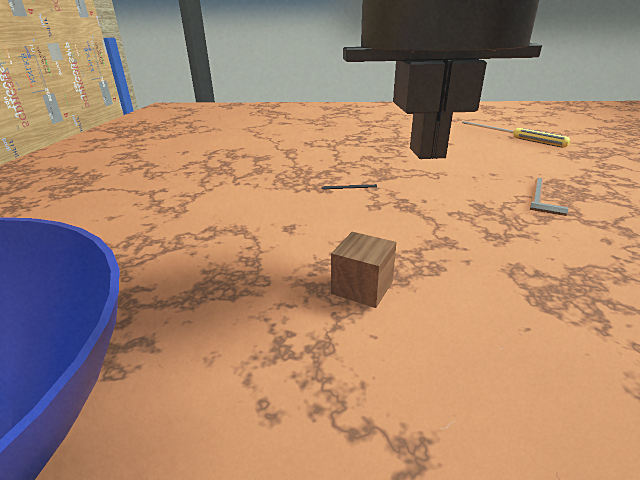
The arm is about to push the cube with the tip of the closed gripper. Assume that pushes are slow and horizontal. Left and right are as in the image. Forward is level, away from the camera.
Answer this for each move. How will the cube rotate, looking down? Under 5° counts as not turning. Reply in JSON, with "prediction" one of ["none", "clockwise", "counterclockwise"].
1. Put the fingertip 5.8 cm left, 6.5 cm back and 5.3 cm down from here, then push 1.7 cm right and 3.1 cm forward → {"prediction": "none"}
